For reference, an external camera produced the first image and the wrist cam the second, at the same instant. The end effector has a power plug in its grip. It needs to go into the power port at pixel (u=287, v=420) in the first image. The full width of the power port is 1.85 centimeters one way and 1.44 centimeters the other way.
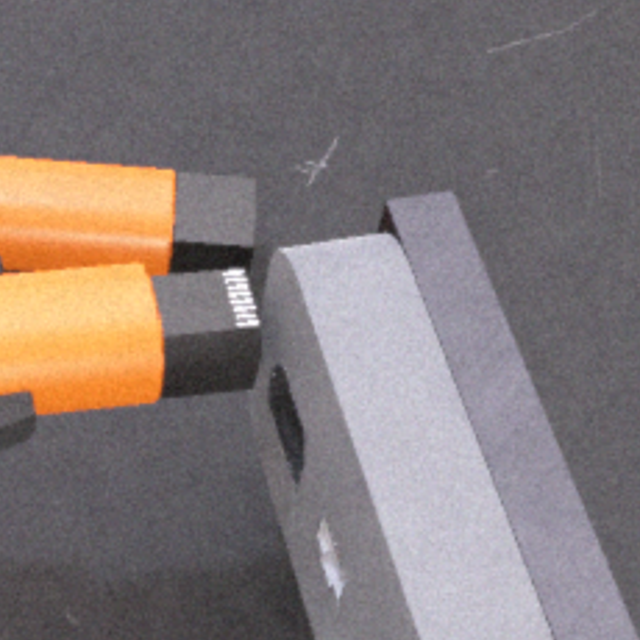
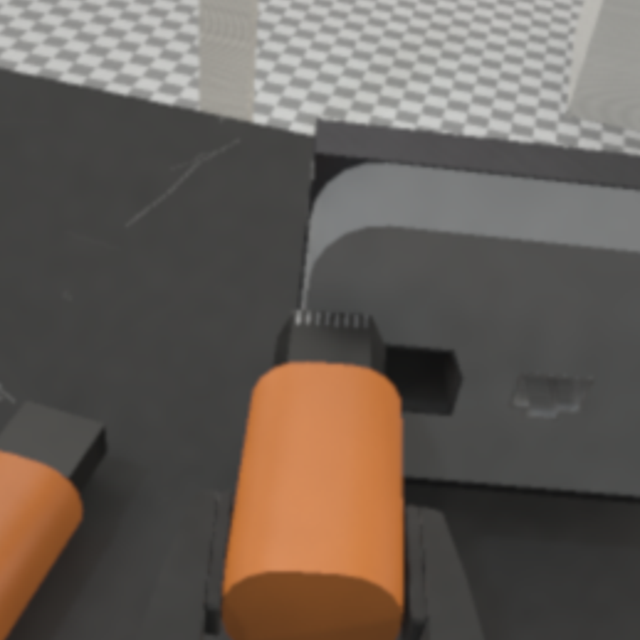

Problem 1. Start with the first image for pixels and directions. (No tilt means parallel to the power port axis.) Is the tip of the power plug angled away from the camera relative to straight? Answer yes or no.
yes

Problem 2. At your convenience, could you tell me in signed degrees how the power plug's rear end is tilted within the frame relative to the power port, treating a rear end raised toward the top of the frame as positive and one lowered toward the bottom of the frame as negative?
+3°

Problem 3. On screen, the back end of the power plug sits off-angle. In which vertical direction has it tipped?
Up

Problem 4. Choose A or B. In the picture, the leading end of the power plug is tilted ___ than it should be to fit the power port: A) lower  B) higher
A

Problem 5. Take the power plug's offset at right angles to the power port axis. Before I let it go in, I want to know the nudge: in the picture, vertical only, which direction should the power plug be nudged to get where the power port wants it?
Down
